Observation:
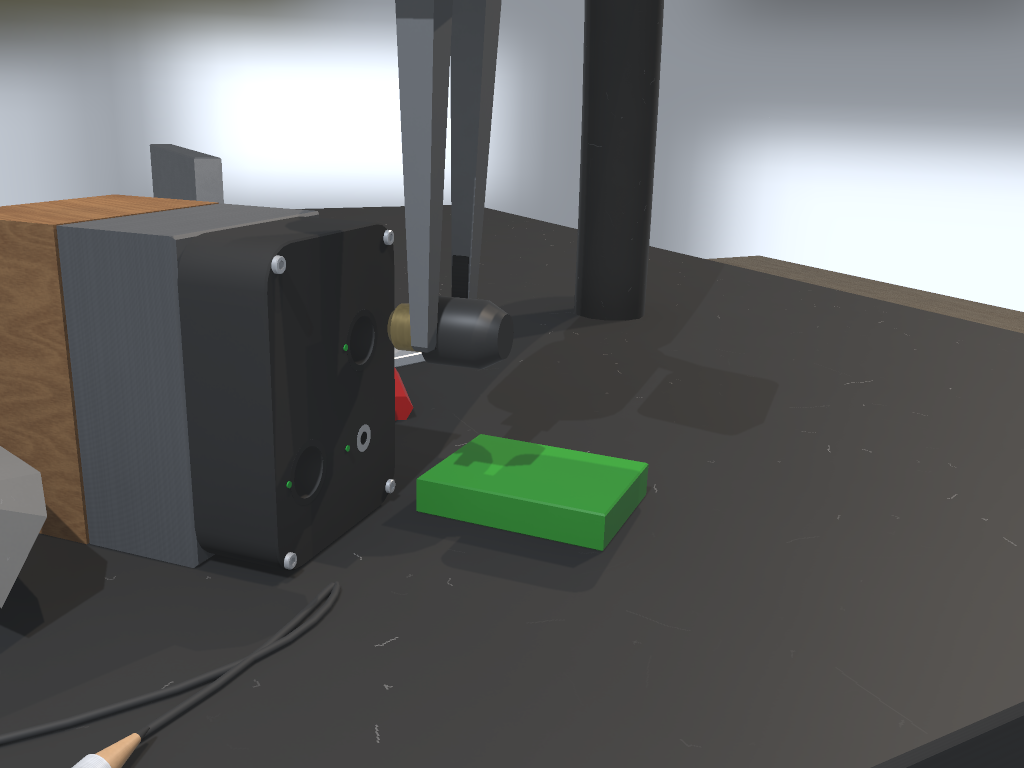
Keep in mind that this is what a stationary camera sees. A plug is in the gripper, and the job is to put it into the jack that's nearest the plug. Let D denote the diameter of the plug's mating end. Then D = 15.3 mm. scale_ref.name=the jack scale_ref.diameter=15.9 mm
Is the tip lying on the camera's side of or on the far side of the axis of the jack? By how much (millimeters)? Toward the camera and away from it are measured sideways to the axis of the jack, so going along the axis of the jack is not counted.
far side, 8.6 mm
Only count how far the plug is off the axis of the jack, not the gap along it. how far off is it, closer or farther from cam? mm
farther, 8.6 mm
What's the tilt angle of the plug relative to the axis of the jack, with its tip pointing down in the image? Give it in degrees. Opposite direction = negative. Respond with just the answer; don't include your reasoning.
+1
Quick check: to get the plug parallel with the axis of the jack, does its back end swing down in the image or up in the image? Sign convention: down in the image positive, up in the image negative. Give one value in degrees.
+1
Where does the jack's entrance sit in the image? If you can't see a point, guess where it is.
(362, 340)
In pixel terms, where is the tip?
(395, 326)
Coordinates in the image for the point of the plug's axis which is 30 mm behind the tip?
(480, 334)
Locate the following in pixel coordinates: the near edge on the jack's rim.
(350, 339)
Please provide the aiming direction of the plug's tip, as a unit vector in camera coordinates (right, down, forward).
[-0.94, -0.11, 0.34]
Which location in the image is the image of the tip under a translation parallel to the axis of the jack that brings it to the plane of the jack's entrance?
(377, 323)
